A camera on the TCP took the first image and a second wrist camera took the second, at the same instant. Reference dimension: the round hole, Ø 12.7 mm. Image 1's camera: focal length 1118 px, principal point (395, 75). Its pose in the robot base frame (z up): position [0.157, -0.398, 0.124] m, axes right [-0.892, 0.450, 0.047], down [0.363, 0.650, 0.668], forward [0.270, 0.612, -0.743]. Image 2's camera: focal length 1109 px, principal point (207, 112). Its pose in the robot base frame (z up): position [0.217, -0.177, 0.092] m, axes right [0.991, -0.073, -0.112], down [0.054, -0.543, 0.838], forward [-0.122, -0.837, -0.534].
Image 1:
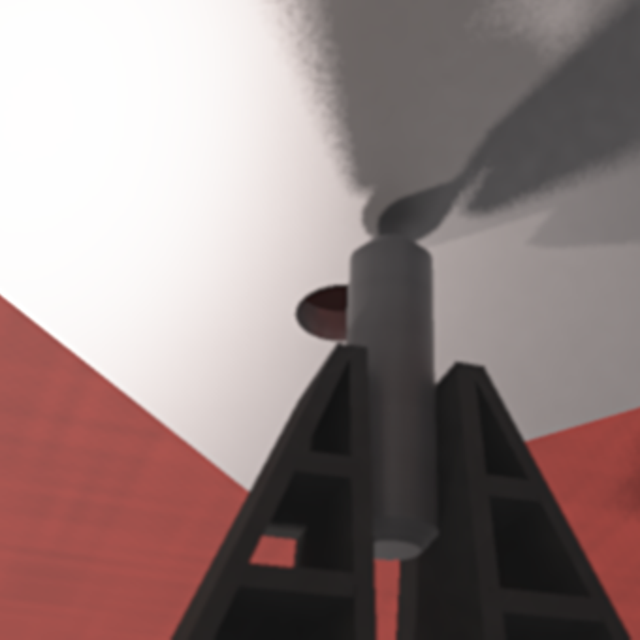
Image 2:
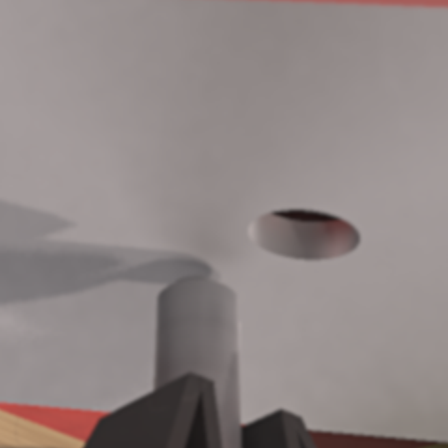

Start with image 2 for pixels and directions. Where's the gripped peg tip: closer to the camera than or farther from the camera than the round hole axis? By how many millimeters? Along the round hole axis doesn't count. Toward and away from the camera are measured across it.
12 mm farther
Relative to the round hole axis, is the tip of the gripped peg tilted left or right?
Left
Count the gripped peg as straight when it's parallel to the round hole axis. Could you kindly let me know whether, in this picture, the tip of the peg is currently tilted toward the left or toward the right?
The tip is tilted toward the left.
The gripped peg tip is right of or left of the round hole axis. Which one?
Left
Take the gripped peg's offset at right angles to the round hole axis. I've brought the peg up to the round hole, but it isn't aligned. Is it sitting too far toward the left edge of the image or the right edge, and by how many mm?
The left edge, 12 mm
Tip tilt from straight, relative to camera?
7.0° away from the camera.
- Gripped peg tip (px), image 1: (391, 248)
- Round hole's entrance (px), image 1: (343, 313)
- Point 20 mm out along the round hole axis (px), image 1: (345, 454)
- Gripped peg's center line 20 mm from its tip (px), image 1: (390, 408)
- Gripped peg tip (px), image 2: (197, 288)
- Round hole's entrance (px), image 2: (304, 235)
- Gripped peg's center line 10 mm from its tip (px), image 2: (197, 363)
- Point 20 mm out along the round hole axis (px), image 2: (291, 409)
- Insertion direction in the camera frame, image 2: [0.11, -0.84, 0.53]
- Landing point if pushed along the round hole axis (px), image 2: (200, 270)
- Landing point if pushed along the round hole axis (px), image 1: (390, 232)
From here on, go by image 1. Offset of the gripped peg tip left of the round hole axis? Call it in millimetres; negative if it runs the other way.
-6
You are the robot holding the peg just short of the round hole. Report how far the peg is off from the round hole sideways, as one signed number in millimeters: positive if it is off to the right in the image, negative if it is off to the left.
+6 mm
